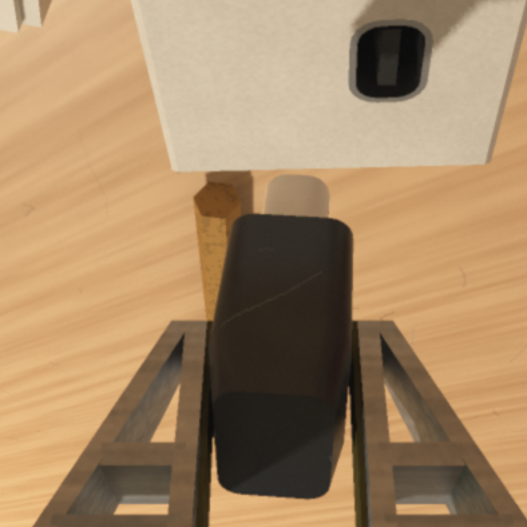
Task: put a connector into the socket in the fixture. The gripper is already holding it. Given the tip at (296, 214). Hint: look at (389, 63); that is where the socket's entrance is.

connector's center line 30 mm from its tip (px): (276, 417)
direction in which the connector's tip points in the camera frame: [0.07, -0.60, 0.79]
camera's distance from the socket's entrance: 10.9 cm
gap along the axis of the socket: 15.7 mm
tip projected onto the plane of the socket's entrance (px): (295, 112)
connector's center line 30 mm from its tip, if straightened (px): (299, 467)
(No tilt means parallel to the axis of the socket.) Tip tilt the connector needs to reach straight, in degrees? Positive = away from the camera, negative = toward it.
-19°
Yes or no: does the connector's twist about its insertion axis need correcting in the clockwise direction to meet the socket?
No
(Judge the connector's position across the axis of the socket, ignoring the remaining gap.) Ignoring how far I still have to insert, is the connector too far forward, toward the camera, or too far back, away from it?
It's too far back.
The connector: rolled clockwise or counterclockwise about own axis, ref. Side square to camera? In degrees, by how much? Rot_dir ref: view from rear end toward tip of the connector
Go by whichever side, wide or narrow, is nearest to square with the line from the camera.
counterclockwise, 3°
